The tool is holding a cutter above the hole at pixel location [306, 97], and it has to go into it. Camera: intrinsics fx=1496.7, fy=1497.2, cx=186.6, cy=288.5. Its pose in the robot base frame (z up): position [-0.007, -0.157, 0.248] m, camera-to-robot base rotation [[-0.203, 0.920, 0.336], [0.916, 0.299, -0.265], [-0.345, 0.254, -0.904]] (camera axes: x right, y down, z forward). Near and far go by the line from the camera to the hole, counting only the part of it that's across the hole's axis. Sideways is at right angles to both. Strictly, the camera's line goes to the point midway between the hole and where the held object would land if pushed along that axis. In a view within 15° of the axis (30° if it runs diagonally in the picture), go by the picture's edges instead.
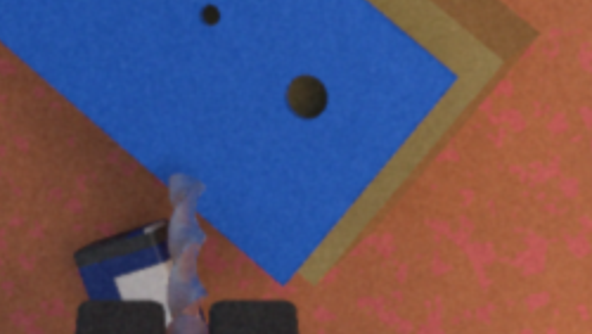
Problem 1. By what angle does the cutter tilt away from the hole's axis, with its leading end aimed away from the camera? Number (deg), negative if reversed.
7.6
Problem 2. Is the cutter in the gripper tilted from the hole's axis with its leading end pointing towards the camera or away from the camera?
away
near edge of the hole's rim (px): (325, 87)
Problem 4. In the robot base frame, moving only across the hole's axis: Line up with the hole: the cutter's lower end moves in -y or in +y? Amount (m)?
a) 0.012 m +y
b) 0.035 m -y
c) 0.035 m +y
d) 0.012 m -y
a
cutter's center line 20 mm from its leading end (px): (187, 262)
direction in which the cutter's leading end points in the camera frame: [0.00, -0.57, 0.82]
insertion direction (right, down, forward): [0.34, -0.25, 0.90]
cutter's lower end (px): (187, 182)
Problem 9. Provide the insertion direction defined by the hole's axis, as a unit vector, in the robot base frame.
[0.00, 0.00, -1.00]
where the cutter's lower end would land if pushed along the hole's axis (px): (204, 173)
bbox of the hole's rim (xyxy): [284, 74, 328, 120]
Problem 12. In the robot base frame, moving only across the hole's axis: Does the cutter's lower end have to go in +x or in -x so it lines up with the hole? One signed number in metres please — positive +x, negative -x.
-0.015
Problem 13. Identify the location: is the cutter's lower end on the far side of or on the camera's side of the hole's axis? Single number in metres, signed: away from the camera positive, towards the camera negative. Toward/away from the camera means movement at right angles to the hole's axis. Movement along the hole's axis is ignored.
0.019
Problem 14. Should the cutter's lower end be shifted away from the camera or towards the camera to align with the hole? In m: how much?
0.019 m towards
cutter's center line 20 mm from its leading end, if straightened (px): (133, 212)
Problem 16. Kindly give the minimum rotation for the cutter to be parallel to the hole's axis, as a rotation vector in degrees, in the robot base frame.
[23, -15, 0]
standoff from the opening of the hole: 0.007 m
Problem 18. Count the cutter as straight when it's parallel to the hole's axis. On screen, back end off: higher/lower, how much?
Lower, 26.6°
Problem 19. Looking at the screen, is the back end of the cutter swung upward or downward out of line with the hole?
downward
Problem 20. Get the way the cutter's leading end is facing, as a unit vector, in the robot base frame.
[-0.25, -0.39, -0.89]
